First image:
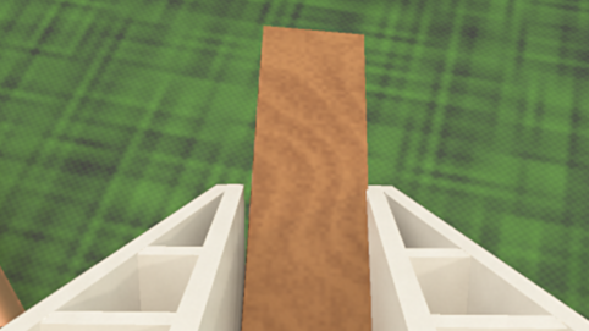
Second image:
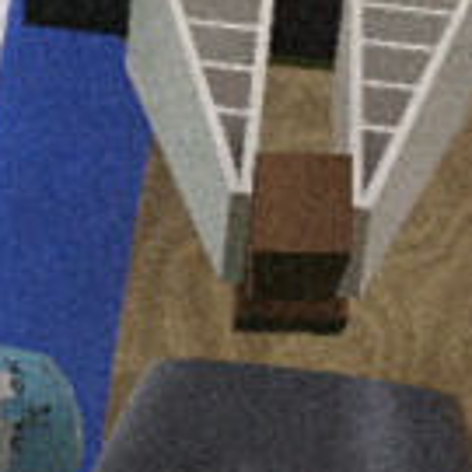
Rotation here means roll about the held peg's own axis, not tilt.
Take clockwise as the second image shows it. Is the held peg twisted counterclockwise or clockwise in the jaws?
counterclockwise

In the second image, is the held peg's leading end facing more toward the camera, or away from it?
toward

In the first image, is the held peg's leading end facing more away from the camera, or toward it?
away

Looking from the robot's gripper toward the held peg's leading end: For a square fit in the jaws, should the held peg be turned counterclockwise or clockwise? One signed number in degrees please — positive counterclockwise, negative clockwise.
6
